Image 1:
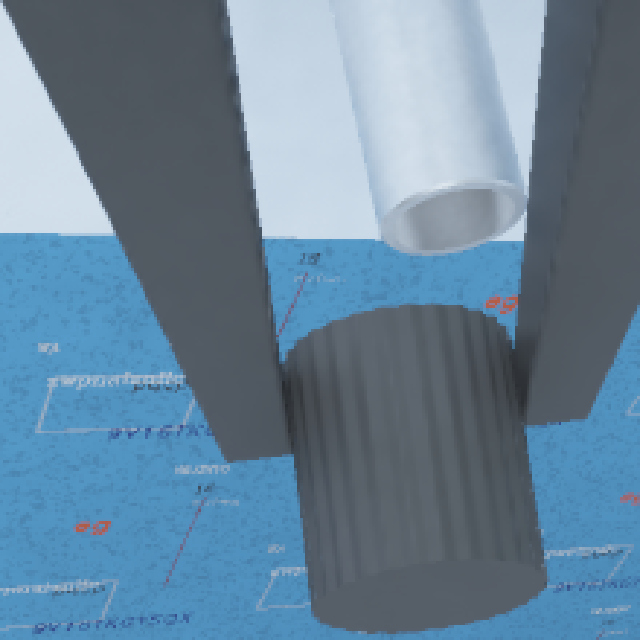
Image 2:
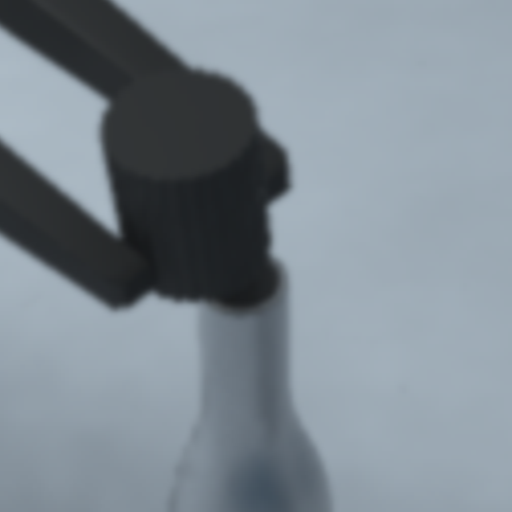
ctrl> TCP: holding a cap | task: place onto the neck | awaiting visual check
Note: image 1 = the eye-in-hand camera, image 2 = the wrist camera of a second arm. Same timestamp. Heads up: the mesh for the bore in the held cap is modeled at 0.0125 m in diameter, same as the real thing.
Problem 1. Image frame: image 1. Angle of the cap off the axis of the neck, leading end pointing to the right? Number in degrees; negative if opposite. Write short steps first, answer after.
Leading end at (396, 354)
10 mm back along its center line: (413, 480)
If it were straight, that would be at (423, 479)
The difference has a component of 9.5 px to the left
At about 13.62 px/mm, that's 9.5 / 13.62 = 0.7 mm
Its back end leans asin(0.7 / 10) = 4° that way, so its leading end points to the right
Answer: +4

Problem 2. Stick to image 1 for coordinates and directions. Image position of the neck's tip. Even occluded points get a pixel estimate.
(454, 220)

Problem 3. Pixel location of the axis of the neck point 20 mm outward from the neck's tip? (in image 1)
(509, 463)

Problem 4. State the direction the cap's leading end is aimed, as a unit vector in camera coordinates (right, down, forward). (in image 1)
[-0.13, -0.96, 0.25]

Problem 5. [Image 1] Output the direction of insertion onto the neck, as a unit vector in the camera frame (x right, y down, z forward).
[-0.20, -0.95, 0.24]

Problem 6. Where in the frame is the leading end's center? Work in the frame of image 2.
(198, 247)

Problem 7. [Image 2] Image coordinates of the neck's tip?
(241, 280)

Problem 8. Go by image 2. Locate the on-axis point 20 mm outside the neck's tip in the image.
(236, 153)

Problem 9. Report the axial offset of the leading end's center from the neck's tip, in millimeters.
9.9 mm

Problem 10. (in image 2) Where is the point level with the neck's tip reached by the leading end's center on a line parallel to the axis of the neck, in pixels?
(201, 307)

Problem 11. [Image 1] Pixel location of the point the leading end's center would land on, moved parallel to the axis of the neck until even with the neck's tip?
(371, 235)
